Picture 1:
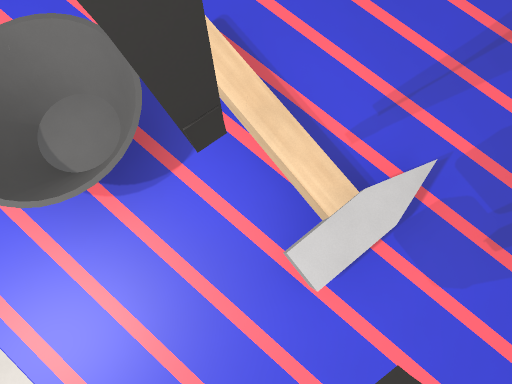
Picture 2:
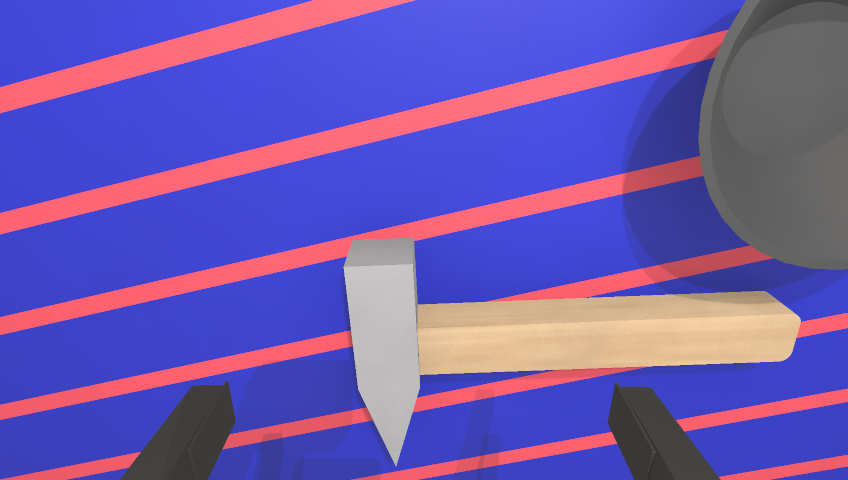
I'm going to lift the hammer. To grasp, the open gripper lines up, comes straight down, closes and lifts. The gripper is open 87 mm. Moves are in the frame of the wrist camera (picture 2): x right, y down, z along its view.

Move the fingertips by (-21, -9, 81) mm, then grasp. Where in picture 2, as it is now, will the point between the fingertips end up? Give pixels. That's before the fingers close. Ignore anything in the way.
(370, 311)

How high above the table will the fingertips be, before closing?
30 mm

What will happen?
The fingers miss it, and close on air.

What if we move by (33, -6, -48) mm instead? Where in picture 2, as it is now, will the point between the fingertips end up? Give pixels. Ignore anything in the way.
(671, 479)

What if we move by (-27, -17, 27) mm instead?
(328, 311)

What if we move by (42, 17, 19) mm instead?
(577, 442)

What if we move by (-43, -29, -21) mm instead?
(192, 285)

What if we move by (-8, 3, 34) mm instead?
(394, 375)

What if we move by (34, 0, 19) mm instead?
(547, 380)

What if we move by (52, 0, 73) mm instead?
(560, 338)
